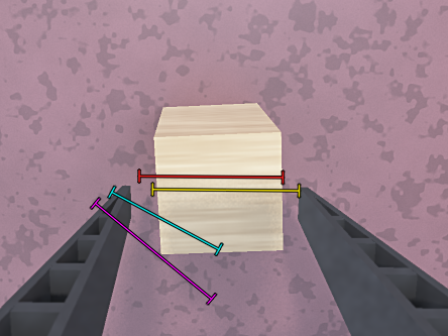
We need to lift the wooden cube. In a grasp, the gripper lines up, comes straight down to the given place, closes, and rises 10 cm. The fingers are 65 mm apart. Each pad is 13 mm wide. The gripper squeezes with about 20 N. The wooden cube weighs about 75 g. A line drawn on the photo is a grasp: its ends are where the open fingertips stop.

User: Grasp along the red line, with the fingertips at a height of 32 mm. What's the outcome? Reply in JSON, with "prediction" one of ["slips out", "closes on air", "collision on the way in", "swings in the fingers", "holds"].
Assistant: {"prediction": "holds"}
